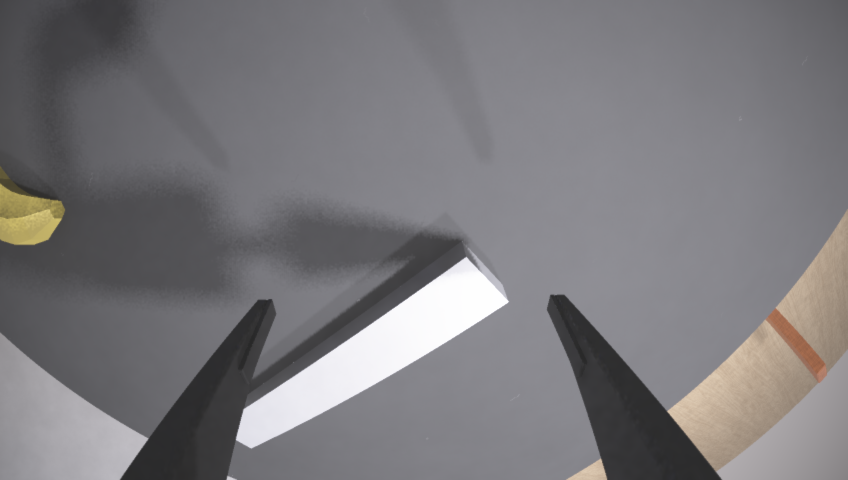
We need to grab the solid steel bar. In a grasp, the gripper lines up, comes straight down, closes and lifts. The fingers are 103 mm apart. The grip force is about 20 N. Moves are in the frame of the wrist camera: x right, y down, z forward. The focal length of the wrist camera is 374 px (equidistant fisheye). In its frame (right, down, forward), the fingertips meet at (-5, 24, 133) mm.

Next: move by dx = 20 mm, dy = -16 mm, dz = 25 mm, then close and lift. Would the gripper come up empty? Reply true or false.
true
